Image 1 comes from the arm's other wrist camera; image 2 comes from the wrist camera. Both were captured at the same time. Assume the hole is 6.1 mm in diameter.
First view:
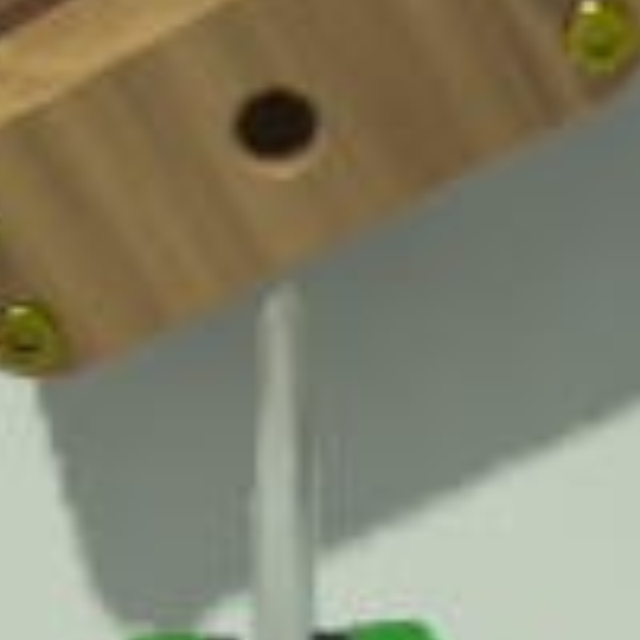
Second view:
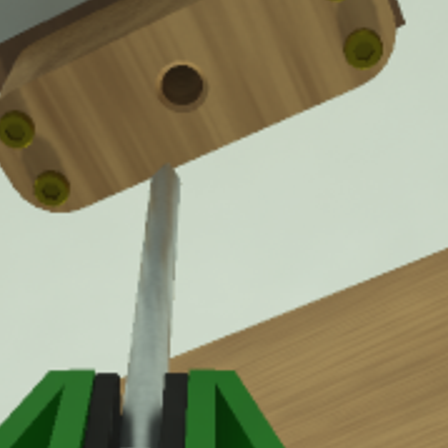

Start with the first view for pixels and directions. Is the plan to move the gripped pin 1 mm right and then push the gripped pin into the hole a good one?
Not yet. That move goes the wrong way. Shift the gripped pin 1 mm left. Then push it straight in.
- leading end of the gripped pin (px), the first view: (287, 284)
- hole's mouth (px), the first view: (276, 131)
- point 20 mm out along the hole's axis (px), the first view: (273, 238)
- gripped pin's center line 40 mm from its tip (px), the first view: (283, 591)
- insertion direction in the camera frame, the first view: [0.02, -0.54, 0.84]
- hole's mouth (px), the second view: (182, 87)
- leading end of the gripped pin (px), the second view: (167, 164)
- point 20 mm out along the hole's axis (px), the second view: (178, 140)
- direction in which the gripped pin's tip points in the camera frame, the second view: [0.00, -0.56, 0.83]
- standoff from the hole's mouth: 28 mm
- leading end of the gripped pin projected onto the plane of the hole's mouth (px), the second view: (174, 87)
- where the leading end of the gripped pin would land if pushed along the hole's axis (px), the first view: (290, 131)
